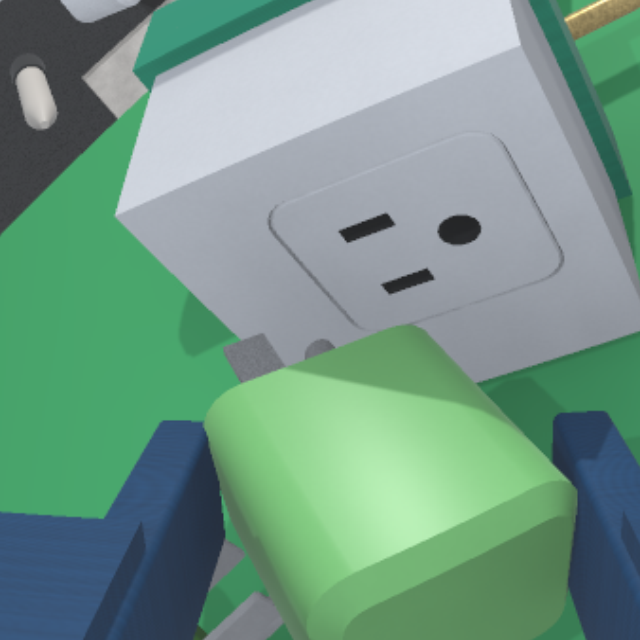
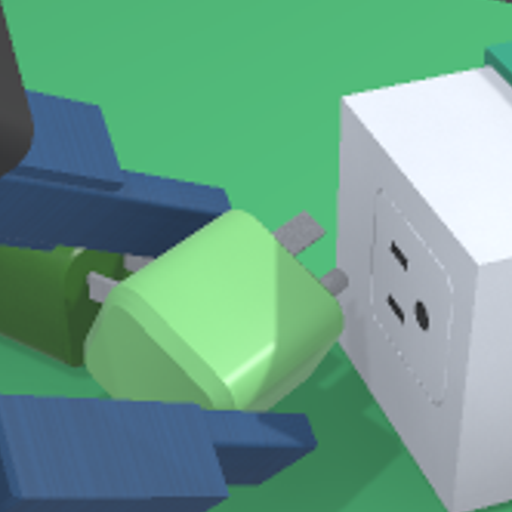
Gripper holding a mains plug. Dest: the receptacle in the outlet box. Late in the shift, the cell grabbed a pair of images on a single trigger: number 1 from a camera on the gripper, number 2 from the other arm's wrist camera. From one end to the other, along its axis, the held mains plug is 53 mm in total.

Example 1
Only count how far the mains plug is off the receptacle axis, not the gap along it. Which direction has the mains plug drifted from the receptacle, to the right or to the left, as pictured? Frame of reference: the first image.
It has drifted to the left.

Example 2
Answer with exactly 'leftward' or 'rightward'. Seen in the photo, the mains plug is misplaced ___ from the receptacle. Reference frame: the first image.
leftward

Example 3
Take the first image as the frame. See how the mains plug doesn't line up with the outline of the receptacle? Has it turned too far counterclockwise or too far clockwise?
clockwise

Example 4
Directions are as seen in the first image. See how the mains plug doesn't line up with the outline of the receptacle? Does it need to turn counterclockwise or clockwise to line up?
counterclockwise

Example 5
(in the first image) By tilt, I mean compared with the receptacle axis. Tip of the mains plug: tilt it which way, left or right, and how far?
26° to the right

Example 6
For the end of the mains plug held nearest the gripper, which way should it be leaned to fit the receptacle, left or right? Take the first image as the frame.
left

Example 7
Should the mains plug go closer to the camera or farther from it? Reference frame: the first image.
Closer

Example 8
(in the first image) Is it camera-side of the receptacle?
No.

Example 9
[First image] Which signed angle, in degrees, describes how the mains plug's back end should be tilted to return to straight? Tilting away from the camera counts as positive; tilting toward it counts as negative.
+18°

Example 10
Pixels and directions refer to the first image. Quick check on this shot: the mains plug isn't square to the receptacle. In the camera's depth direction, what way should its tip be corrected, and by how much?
Toward the camera, 18°
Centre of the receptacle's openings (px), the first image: (420, 244)
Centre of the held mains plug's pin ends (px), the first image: (282, 363)
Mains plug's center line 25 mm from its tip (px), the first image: (354, 469)
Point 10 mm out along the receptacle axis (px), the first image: (424, 299)
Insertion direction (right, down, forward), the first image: [-0.04, -0.70, 0.71]
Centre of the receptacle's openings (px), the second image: (408, 297)
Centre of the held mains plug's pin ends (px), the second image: (320, 257)
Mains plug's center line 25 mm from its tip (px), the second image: (243, 314)
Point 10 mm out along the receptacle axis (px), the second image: (359, 309)
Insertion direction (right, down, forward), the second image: [0.95, -0.23, 0.21]
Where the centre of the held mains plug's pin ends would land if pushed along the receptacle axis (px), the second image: (352, 250)
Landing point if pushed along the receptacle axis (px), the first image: (284, 327)

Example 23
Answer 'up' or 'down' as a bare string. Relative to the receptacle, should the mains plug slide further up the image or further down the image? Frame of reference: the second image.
down
